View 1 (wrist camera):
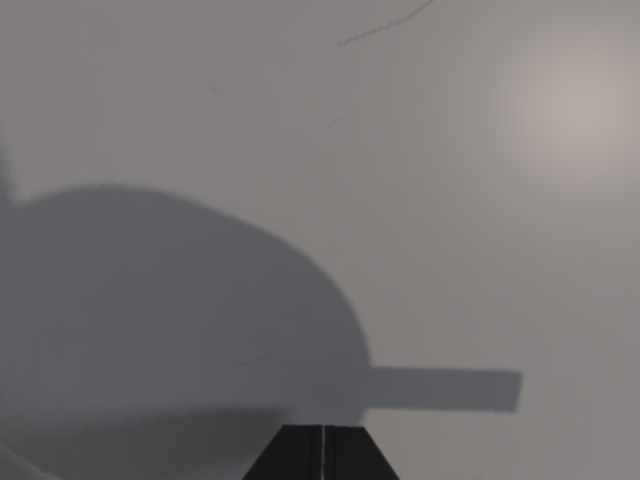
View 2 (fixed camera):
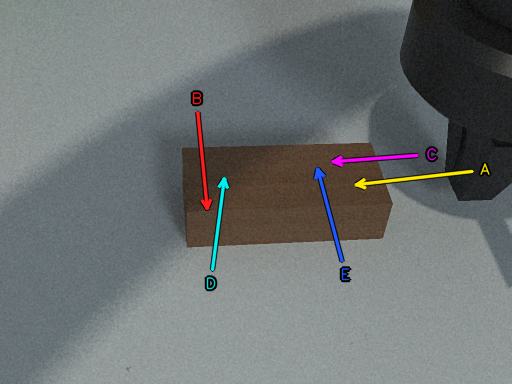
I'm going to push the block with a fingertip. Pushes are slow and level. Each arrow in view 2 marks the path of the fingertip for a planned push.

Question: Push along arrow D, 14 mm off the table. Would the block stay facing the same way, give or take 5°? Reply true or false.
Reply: false

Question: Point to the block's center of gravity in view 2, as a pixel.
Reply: [282, 193]
